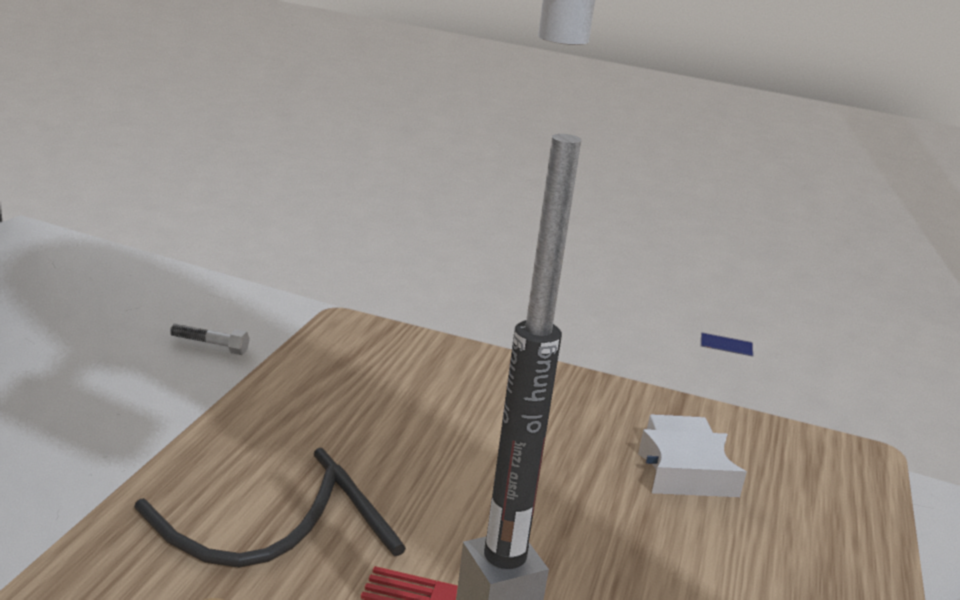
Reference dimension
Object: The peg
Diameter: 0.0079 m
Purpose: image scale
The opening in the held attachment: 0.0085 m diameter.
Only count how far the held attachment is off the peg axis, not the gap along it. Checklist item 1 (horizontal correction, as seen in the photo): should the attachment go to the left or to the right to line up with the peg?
Right
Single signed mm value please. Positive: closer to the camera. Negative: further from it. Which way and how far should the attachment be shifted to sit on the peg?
9.1
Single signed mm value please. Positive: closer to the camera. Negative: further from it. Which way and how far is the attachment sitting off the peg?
-9.1
